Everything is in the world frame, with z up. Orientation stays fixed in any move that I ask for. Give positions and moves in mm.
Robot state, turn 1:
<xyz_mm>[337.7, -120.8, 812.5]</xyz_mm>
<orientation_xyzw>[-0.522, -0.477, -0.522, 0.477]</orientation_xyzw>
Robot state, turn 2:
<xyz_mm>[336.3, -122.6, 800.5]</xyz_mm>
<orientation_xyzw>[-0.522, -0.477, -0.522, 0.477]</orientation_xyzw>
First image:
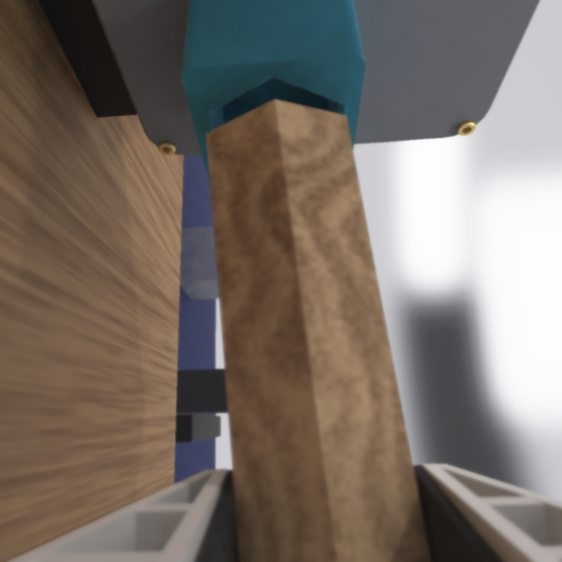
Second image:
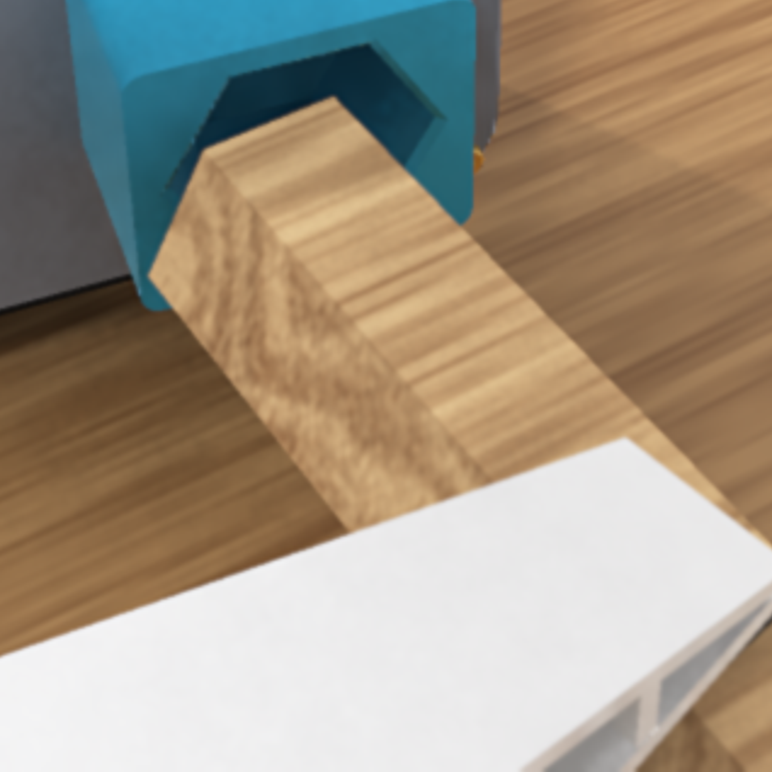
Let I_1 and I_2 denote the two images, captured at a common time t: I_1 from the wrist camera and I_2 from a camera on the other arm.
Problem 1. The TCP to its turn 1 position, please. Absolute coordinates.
[337.7, -120.8, 812.5]
